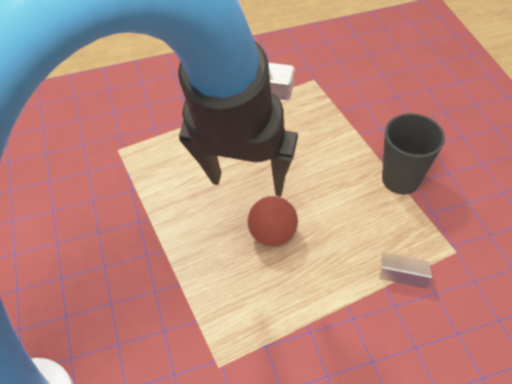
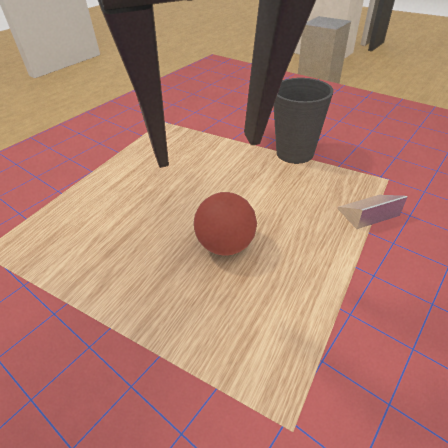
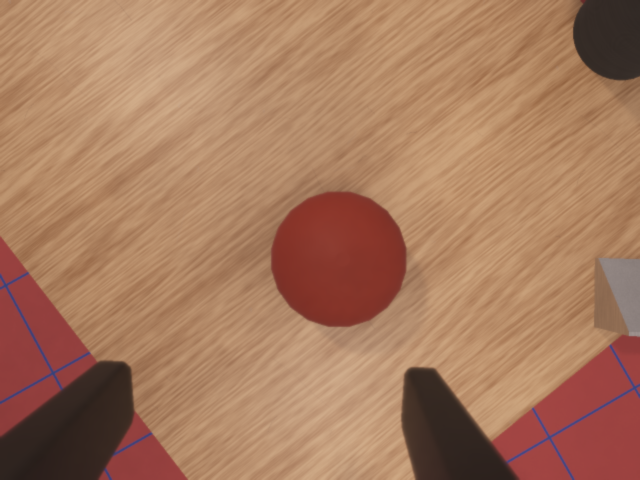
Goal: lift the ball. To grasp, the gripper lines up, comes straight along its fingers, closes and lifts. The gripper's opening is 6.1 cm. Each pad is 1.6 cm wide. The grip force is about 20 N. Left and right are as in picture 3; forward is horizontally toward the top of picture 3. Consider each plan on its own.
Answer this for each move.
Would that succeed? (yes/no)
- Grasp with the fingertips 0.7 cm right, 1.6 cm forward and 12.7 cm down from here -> no
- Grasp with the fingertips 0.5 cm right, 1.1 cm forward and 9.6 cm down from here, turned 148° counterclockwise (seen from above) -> no
